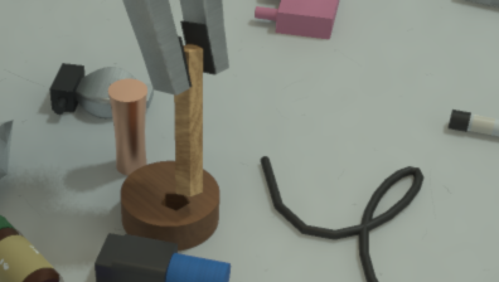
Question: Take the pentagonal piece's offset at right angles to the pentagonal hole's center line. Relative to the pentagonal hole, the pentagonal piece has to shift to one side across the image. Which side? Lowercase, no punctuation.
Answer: left
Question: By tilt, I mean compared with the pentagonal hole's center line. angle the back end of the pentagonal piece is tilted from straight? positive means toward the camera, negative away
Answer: -21°
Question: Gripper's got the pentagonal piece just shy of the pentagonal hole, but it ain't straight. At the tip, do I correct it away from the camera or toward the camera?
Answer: Away
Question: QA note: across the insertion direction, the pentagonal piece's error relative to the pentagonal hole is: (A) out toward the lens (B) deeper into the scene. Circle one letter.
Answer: A
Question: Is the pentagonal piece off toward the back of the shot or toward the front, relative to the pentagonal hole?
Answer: Toward the front
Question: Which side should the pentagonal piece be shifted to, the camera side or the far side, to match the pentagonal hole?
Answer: The far side, 6.5 mm.
